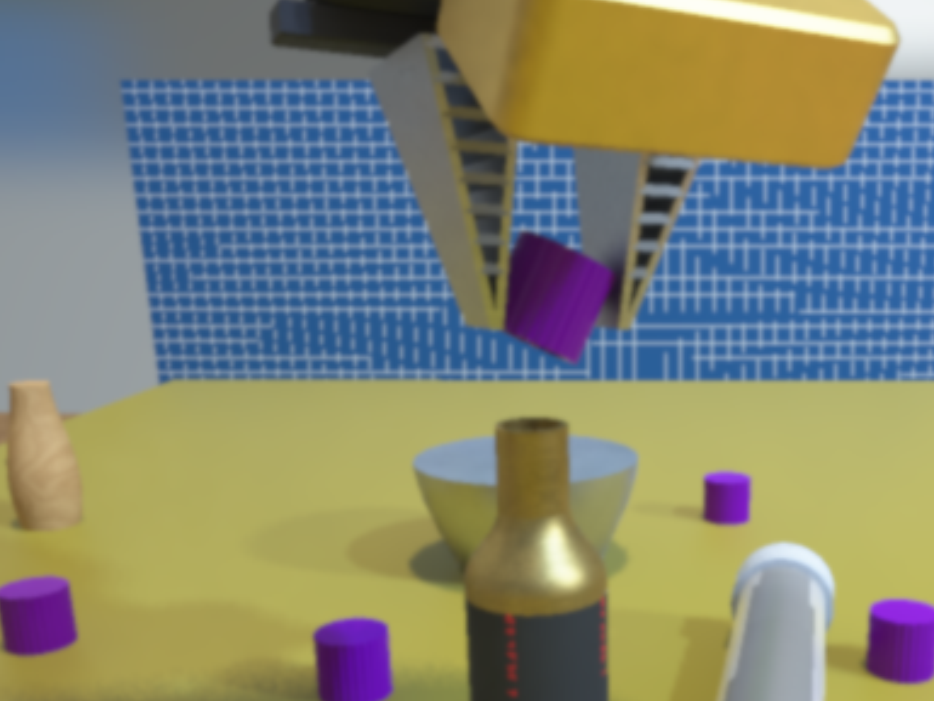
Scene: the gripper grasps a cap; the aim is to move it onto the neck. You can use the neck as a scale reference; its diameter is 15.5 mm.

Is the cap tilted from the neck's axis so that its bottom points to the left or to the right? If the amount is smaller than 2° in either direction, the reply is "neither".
left
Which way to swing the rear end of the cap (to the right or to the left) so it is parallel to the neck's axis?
left
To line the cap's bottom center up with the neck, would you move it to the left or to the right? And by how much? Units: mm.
0.1 mm right
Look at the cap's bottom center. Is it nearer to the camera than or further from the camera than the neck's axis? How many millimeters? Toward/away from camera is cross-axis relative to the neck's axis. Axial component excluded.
Can't tell exactly from this view: somewhere between 5.0 mm nearer and 6.0 mm further. I'd look again from closer, or from another side.
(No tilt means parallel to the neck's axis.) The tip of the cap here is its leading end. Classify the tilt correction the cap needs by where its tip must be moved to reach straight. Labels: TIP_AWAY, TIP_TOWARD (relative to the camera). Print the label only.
TIP_AWAY
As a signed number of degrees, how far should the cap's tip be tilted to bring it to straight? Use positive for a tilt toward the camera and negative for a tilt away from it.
-9°
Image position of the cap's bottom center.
(529, 342)
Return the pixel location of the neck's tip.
(531, 423)
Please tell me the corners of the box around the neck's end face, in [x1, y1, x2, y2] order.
[494, 416, 568, 431]
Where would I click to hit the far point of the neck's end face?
(531, 416)
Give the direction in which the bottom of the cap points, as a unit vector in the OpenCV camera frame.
[-0.41, 0.91, 0.07]
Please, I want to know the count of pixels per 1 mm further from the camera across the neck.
0.9
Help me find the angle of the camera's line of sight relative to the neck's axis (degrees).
79
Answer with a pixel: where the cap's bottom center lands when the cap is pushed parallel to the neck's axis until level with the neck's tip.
(531, 425)
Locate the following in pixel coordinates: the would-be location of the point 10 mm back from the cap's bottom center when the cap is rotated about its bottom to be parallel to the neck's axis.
(527, 292)
